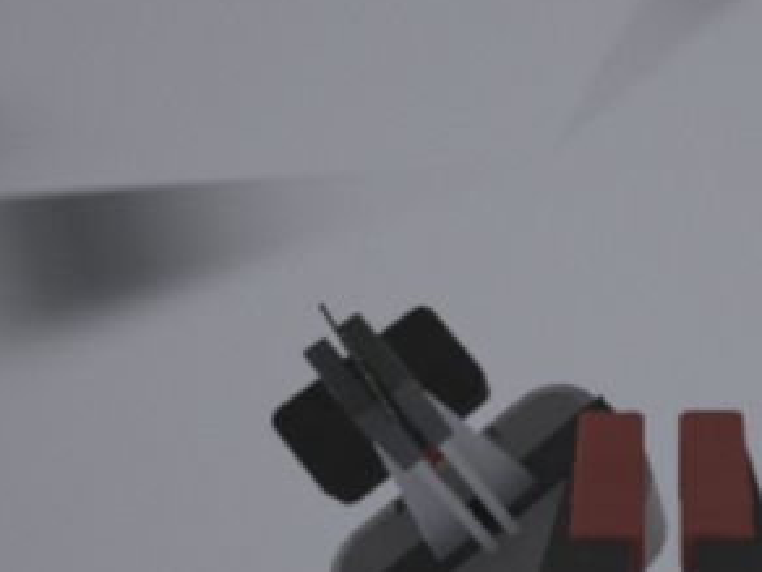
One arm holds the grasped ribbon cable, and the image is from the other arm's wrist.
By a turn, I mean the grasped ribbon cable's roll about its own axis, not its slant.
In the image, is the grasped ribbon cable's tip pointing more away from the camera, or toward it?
Toward
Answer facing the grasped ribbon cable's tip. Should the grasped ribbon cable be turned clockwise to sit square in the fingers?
No
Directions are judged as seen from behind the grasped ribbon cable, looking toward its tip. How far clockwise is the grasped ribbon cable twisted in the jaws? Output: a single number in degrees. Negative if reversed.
-7
